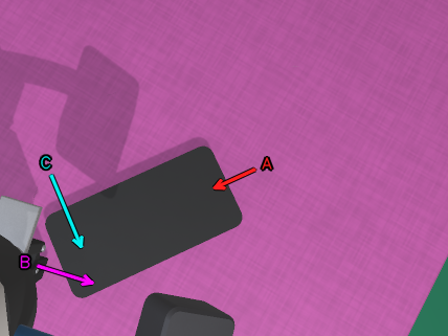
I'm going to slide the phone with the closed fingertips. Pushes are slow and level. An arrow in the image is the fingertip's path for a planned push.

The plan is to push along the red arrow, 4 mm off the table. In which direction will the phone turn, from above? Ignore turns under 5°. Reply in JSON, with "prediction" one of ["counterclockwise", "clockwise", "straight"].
{"prediction": "straight"}
